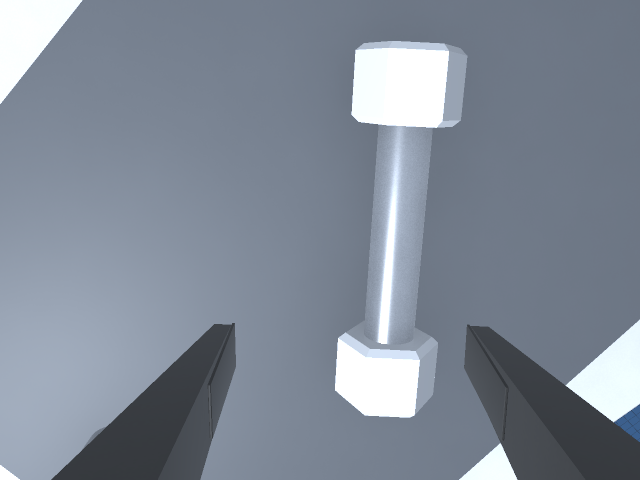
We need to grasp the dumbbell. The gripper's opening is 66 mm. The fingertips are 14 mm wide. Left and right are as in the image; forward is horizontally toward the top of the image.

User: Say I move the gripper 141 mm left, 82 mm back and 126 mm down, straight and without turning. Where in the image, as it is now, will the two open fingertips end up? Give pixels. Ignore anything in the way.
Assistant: (3, 394) and (129, 395)

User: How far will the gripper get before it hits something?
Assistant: All the way

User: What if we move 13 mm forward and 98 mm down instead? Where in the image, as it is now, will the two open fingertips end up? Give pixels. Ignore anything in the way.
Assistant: (266, 227) and (416, 228)
